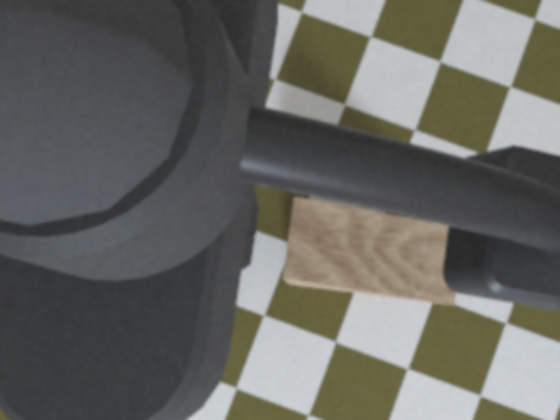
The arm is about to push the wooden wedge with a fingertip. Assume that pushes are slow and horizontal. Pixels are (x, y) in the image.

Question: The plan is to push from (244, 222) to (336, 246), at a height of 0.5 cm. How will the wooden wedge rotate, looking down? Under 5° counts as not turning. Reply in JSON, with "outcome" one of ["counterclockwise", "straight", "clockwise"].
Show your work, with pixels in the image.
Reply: In the image, it goes mostly right.
The center of mass is at (354, 251).
The push's line passes through the center of mass.
Pushing right, through the center of mass, slides it with almost no turn.
Answer: {"outcome": "straight"}
